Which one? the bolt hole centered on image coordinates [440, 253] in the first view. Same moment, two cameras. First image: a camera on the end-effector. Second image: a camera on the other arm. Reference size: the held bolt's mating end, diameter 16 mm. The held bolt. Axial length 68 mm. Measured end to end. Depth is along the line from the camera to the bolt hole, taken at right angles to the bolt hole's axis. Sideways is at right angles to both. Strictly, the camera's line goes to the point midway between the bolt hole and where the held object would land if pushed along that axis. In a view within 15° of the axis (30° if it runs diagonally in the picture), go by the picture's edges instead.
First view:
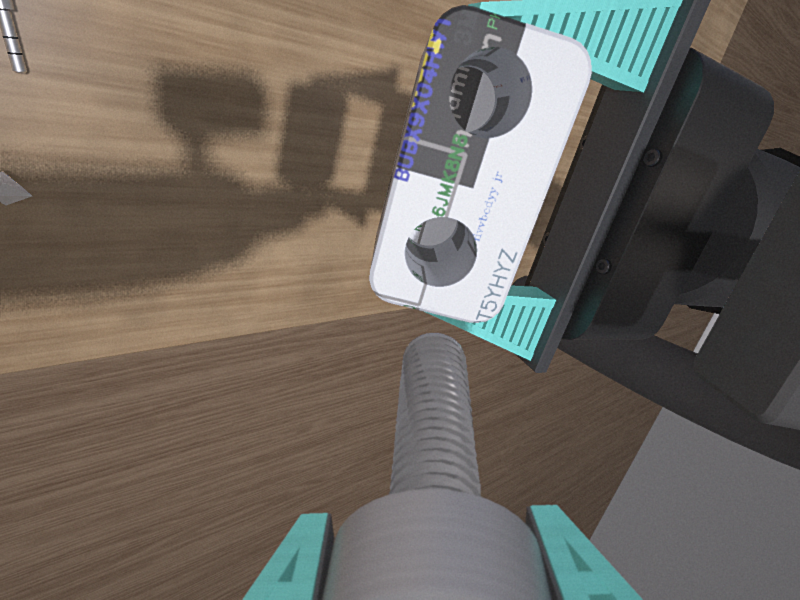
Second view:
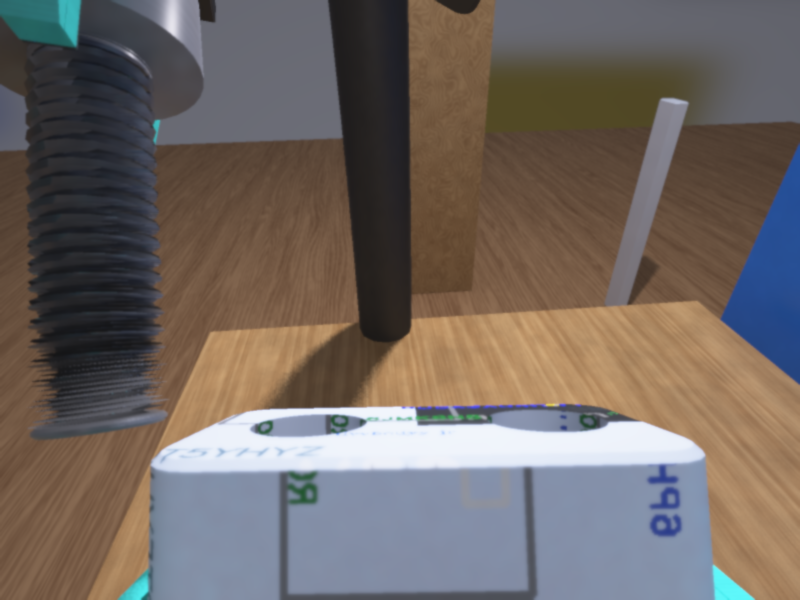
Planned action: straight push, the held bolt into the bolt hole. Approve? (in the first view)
No. Tilt the held bolt's tail end 5.1 degrees right and 3.4 degrees closer to the camera, pivoting on its tip. Move the held bolt 7.0 mm right and 26.4 mm closer to the camera. Then slide it straight in.
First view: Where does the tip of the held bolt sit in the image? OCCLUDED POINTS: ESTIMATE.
(434, 357)
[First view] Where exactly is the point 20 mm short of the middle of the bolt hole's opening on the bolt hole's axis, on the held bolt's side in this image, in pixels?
(450, 282)
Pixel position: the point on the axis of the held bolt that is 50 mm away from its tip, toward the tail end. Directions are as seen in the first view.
(435, 542)
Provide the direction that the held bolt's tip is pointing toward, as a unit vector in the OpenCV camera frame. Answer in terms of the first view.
[0.06, -0.45, 0.89]
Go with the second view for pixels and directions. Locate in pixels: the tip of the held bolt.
(103, 428)
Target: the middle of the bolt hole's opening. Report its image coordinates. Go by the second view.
(309, 424)
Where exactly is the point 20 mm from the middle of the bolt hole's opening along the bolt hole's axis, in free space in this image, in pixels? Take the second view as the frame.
(309, 289)
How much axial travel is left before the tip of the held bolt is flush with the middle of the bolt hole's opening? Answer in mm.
1.2 mm
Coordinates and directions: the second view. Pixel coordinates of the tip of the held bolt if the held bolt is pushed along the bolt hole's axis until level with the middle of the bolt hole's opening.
(103, 437)
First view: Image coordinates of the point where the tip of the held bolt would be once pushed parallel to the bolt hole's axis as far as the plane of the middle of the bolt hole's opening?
(433, 355)
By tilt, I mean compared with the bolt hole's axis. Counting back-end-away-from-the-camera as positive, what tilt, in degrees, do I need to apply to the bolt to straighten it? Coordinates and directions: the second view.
-4.8 degrees
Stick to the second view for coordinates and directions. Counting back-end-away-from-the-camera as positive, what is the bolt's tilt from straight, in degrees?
4.8 degrees
